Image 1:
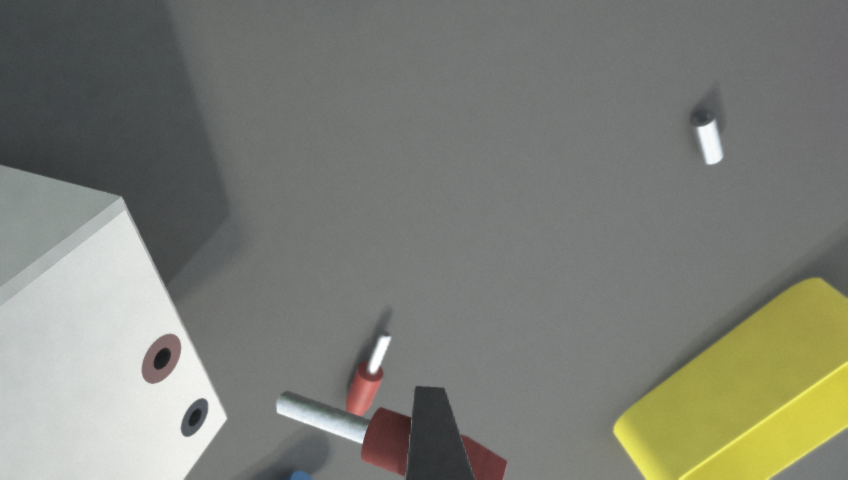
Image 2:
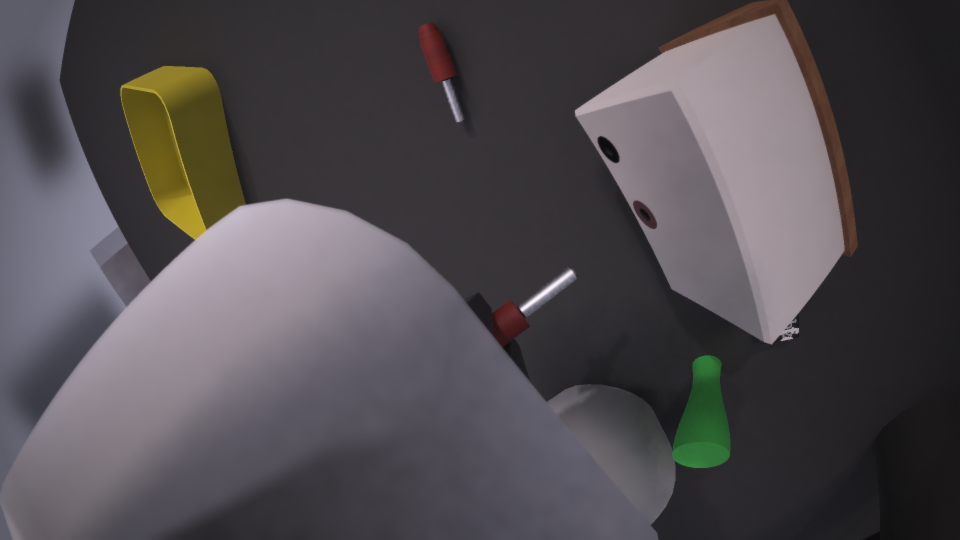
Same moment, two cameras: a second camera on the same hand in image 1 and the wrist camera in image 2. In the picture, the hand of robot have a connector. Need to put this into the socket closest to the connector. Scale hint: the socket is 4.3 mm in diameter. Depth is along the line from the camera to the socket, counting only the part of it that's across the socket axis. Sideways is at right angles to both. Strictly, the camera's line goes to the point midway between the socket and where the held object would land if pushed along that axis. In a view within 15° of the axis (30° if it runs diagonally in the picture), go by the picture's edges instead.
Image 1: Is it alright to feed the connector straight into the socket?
Yes. It's lined up and straight, so push it straight in.
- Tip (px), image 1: (280, 400)
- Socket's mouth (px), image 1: (162, 358)
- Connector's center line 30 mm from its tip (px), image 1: (440, 457)
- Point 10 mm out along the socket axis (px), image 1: (205, 373)
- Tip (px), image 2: (574, 271)
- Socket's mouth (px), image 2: (644, 214)
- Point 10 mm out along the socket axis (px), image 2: (619, 235)
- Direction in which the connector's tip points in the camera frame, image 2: [0.79, -0.60, -0.06]
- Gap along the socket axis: 26 mm
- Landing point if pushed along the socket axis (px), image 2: (644, 214)
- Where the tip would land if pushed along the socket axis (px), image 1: (162, 358)
